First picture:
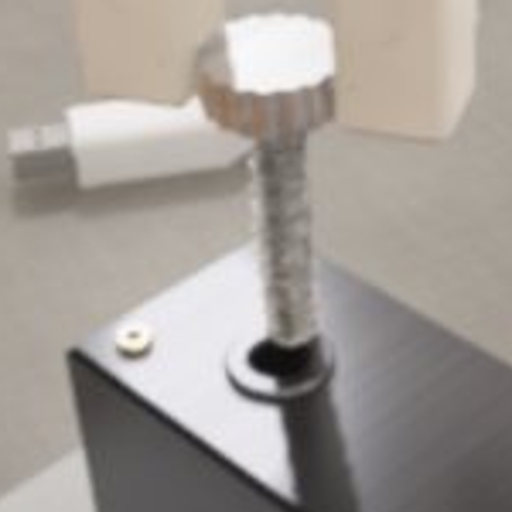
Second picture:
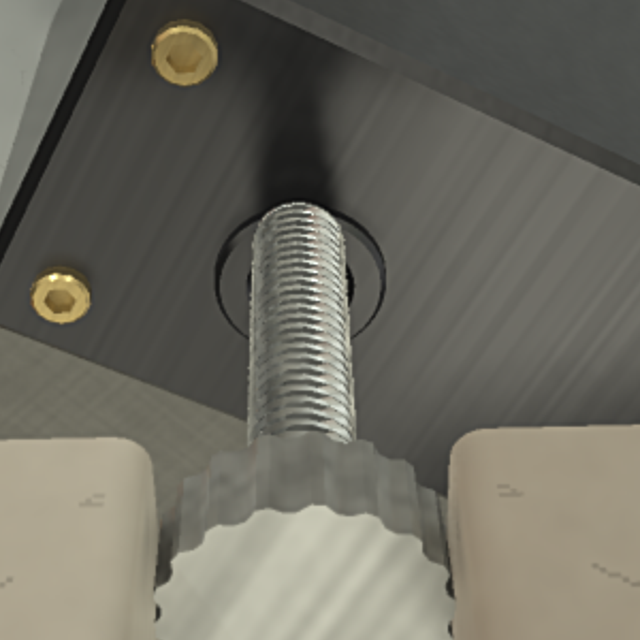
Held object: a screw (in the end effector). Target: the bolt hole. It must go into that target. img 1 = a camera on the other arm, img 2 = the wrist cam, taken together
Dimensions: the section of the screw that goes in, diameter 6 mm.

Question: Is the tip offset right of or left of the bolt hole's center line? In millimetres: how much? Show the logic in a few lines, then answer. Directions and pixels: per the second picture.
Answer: Tip at [298, 238], bolt hole at [300, 288]
Gap along the axis ≈ 0.5 mm
Pushed straight in, it lands at [298, 234]
Its miss has a component of 1.2 px left
Scale that way ≈ 14.99 px/mm
Offset = 1.2 / 14.99 = 0.1 mm
So: Left, 0.1 mm

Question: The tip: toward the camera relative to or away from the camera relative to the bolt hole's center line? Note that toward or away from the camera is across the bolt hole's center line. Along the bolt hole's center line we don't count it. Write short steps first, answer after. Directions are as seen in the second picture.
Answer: The second picture: tip at [298, 238], bolt hole at [300, 288]
The first picture: tip at [291, 328], bolt hole at [279, 356]
Let g be the gap along the axis, d the offset away from the second picture's camera, and s the offset to the right in the second picture
s ≈ -0.1 mm
In the second picture it looks -3.2 mm out along the axis: 0.56 g + 0.83 d = -3.2
In the first picture it looks 2.9 mm out along the axis: 0.77 g - 0.59 d - 0.24 s = 2.9
Solving: g = 0.5 mm, d = -4.2 mm
So: Toward
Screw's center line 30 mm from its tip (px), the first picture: [273, 82]
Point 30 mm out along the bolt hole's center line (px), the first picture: [259, 109]
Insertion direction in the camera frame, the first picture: [0.03, 0.78, 0.62]
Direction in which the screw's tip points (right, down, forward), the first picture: [0.03, 0.78, 0.62]
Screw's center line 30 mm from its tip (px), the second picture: [304, 569]
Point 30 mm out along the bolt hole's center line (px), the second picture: [306, 622]
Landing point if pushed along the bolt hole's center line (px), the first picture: [291, 331]
